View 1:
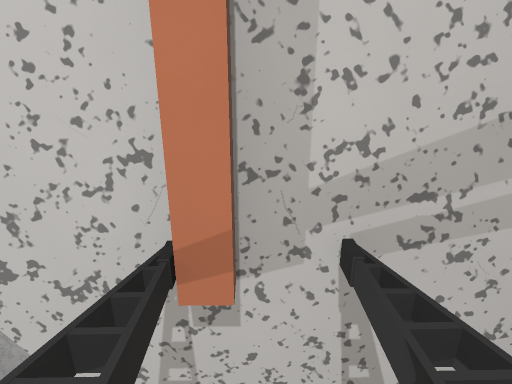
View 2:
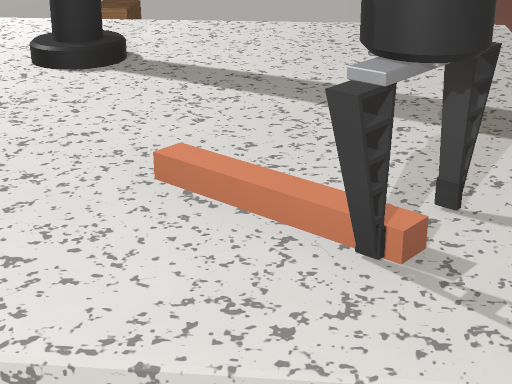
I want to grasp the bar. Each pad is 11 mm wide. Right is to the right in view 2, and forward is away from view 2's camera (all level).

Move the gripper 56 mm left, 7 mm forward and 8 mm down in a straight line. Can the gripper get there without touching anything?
No
